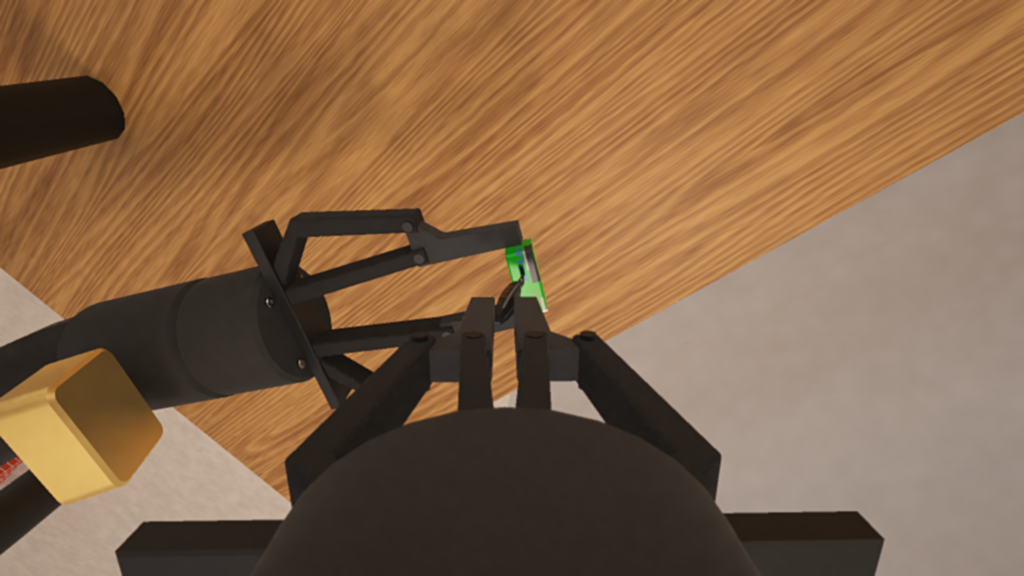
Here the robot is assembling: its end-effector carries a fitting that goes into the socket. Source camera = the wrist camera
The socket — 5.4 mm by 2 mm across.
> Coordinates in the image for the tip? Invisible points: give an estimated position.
[522, 279]

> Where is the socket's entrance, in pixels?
[521, 270]

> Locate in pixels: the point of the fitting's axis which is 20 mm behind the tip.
[507, 303]

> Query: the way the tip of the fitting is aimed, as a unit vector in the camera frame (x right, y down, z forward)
[0.31, -0.46, 0.83]

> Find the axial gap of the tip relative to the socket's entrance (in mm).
7.5

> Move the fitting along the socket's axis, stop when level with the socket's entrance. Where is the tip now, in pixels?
[522, 272]

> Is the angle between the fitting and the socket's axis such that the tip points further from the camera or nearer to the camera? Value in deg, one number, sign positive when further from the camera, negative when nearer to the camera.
-4

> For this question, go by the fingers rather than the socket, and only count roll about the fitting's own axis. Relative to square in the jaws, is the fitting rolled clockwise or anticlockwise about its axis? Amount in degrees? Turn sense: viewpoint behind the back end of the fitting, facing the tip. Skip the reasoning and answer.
0°

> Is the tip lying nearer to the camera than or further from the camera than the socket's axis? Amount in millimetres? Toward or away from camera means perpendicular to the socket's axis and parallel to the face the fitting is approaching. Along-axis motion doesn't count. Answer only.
1.1 mm further

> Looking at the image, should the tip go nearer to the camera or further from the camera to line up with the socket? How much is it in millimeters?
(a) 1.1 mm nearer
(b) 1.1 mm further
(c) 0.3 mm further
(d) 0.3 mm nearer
a

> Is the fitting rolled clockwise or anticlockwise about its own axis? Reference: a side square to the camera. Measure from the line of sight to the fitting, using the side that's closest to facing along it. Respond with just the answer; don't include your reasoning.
Anticlockwise

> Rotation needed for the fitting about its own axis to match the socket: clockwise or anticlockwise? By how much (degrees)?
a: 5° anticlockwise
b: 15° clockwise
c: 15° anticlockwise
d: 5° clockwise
c

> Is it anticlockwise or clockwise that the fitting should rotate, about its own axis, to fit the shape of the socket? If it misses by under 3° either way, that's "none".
Anticlockwise

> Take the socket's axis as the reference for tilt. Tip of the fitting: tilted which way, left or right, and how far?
19° to the right

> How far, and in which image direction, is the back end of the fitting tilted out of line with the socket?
19° to the left
